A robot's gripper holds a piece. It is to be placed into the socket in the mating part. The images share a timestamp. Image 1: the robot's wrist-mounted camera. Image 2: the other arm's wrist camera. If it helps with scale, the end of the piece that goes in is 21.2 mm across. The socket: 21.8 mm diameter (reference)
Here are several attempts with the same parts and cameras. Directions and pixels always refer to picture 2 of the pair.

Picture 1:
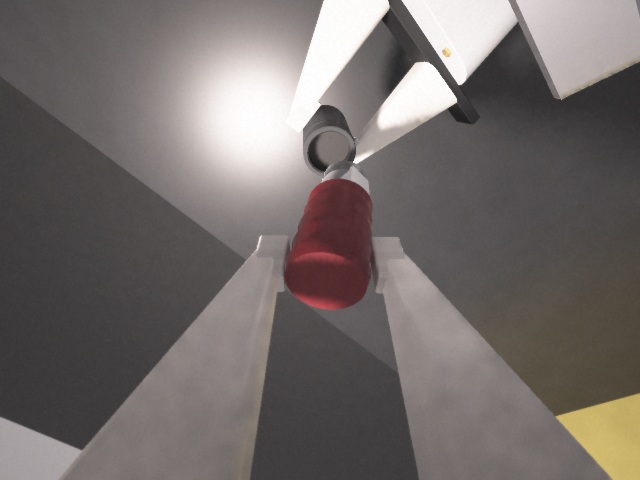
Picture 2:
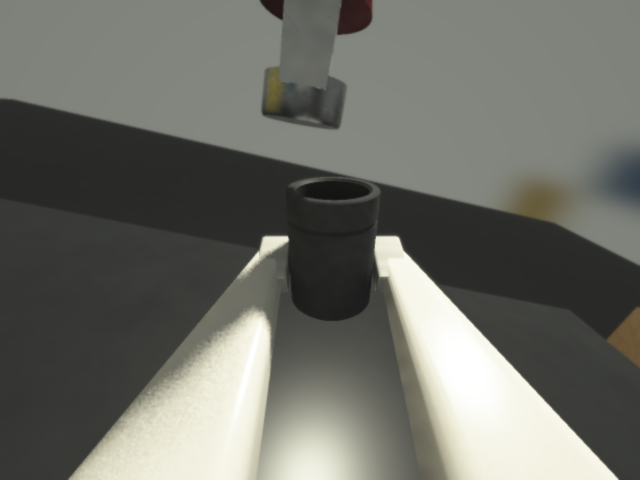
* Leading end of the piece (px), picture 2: (301, 122)
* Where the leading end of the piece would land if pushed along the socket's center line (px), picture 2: (302, 187)
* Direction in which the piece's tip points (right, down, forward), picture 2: [-0.16, 0.93, 0.32]

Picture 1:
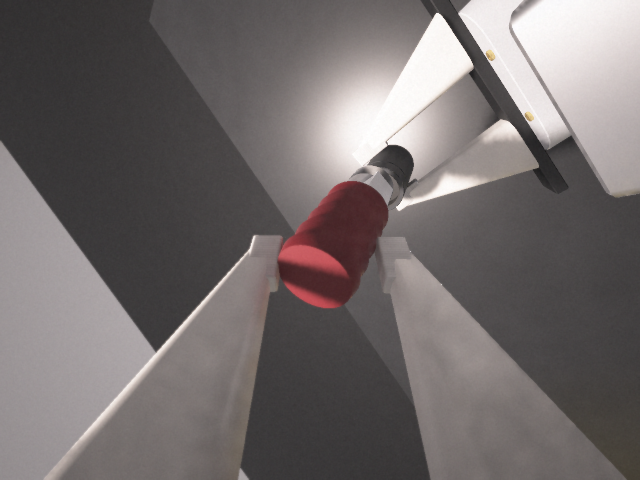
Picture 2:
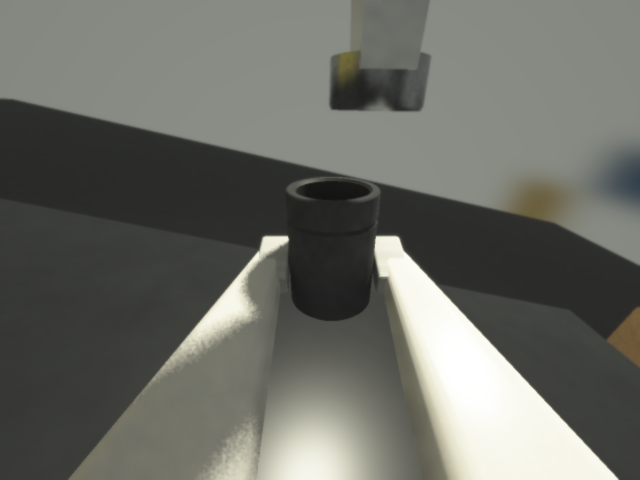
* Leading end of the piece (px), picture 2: (374, 110)
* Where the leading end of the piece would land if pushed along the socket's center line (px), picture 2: (367, 196)
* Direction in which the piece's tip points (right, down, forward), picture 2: [-0.02, 0.90, 0.43]
